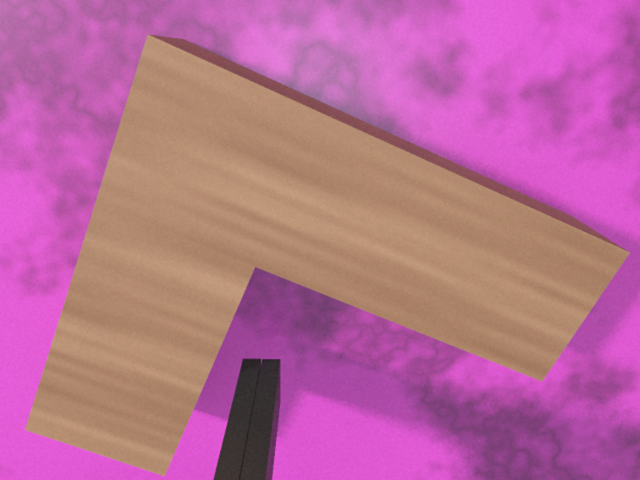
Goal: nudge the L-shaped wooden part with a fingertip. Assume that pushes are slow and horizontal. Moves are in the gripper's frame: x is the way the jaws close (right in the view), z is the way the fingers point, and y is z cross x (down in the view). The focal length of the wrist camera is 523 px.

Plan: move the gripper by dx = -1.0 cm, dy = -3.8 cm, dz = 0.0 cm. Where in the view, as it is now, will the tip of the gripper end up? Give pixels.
[207, 202]

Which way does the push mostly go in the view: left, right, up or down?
up

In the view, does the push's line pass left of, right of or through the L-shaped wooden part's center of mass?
Left of it

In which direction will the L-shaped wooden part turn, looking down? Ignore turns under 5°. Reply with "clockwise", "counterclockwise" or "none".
clockwise

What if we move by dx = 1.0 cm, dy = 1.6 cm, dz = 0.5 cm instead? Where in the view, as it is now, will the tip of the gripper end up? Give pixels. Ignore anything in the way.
[308, 426]

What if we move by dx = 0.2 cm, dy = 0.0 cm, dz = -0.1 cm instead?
[273, 379]

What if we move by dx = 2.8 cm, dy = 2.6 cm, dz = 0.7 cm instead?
[384, 455]

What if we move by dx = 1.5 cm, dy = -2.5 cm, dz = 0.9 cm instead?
[336, 250]
